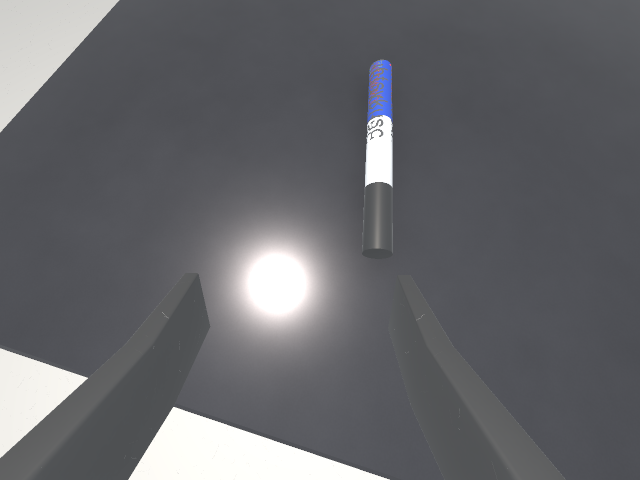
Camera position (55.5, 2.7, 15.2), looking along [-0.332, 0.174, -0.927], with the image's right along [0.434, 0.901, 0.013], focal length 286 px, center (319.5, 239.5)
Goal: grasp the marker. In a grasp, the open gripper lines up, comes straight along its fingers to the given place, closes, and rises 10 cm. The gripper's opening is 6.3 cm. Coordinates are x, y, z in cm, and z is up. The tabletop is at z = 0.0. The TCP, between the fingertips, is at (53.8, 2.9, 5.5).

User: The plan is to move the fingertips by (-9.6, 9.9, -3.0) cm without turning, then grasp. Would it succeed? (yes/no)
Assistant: no

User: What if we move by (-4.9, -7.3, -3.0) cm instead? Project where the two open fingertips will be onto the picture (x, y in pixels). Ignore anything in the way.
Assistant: (37, 285) and (179, 286)

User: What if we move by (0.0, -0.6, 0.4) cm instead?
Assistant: (181, 308) and (379, 309)

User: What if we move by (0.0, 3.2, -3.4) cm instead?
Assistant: (298, 284) and (433, 285)
